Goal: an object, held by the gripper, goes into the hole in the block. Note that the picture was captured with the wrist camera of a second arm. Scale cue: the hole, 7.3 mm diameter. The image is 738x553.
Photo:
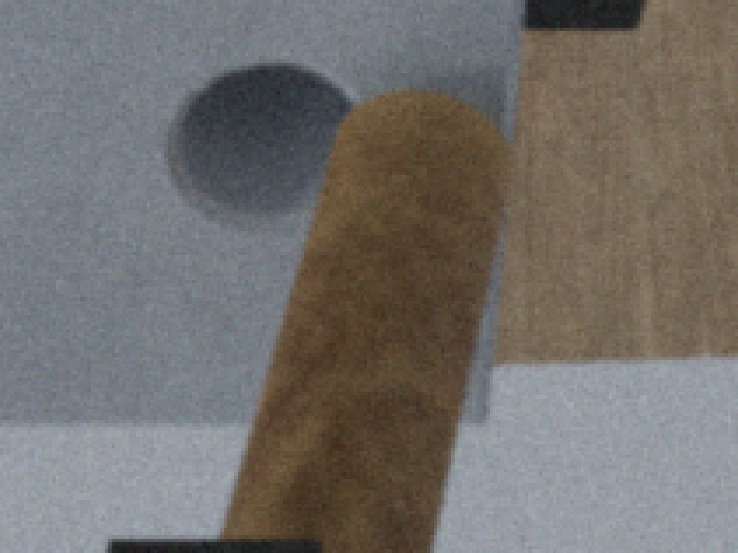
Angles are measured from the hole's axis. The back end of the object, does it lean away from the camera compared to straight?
Yes

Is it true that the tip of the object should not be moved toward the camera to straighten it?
Yes

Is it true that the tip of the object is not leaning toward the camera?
No

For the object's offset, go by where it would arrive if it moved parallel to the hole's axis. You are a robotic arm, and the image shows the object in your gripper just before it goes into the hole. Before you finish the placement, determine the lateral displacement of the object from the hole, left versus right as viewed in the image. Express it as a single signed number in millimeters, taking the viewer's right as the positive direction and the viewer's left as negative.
+6 mm

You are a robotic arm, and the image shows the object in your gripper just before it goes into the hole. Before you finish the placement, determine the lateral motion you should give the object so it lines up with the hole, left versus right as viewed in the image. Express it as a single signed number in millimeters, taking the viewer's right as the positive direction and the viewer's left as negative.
-6 mm

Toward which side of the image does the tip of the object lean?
Right
